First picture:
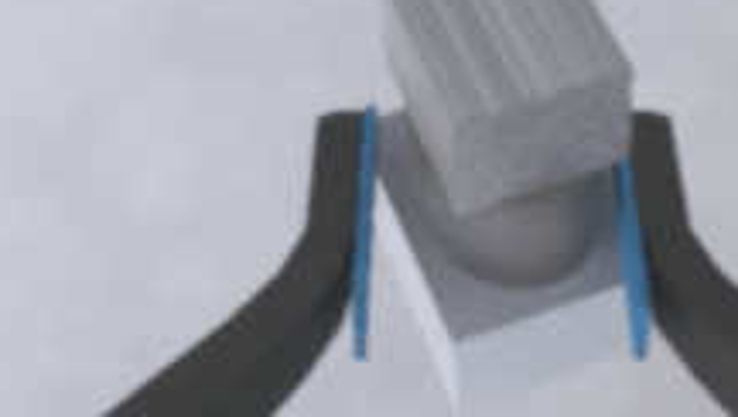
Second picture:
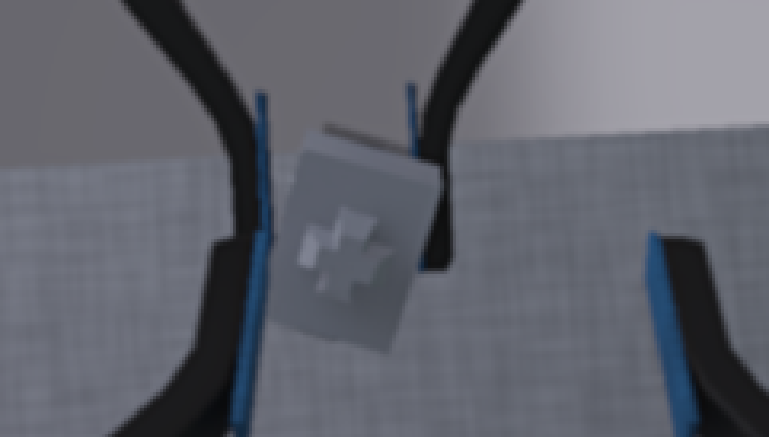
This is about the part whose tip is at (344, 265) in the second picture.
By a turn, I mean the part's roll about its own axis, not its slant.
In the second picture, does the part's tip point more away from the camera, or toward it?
Toward
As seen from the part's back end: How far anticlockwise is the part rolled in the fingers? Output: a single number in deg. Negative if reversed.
21
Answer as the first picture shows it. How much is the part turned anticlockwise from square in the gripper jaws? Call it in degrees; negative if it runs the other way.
21
